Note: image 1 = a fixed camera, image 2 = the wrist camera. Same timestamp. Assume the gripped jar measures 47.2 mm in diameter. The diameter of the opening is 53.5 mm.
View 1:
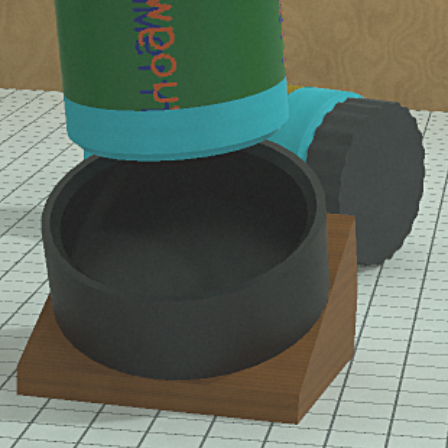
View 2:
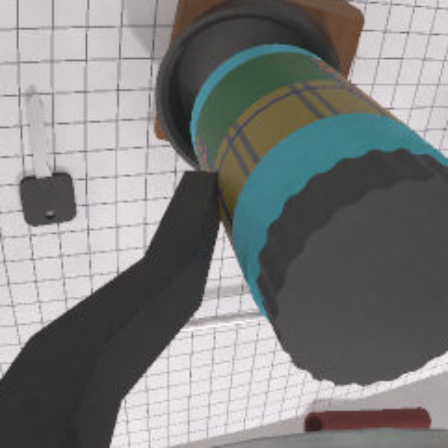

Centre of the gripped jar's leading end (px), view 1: [178, 132]
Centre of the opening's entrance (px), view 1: [182, 211]
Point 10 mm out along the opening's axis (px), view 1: [178, 173]
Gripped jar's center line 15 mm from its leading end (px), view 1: [172, 63]
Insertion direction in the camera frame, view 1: [0.11, 0.75, 0.65]
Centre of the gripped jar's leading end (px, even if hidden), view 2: [269, 120]
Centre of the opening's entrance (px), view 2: [247, 102]
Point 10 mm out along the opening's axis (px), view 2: [243, 113]
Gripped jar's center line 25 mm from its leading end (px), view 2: [294, 154]
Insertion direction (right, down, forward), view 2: [0.00, -0.42, 0.91]
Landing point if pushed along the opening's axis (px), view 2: [273, 103]
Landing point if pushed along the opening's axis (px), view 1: [183, 188]
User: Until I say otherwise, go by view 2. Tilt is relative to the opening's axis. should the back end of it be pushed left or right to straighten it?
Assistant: left
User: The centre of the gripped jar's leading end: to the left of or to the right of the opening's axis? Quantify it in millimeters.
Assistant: 7.8 mm right
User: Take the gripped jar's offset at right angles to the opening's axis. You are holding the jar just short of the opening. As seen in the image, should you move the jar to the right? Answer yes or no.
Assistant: No
